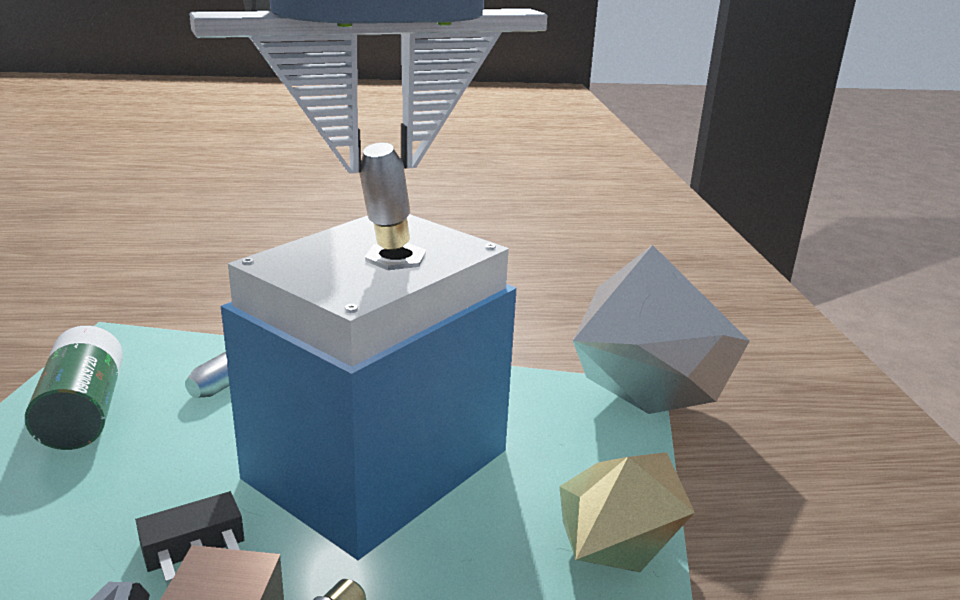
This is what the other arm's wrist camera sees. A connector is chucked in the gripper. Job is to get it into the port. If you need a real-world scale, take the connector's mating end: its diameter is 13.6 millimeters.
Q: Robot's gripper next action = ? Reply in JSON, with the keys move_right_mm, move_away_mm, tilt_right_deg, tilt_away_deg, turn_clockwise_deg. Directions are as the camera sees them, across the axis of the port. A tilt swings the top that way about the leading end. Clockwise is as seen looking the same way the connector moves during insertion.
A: {"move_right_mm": 0.7, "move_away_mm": -0.5, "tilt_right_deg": 8, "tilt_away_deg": 10, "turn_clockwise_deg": 0}
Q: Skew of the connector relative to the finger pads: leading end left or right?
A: right
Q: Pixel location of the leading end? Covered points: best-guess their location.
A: (394, 243)
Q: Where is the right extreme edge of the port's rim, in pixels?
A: (413, 253)
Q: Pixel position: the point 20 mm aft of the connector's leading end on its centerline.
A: (386, 200)
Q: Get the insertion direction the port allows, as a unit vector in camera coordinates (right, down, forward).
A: [-0.04, 0.90, 0.44]
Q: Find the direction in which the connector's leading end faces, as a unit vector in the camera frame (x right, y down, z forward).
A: [0.08, 0.80, 0.59]
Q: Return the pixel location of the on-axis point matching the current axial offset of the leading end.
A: (395, 244)
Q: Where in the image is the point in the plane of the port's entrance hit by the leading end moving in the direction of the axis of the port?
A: (394, 252)
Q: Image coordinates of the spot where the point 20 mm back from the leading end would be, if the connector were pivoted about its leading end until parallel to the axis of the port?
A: (393, 196)
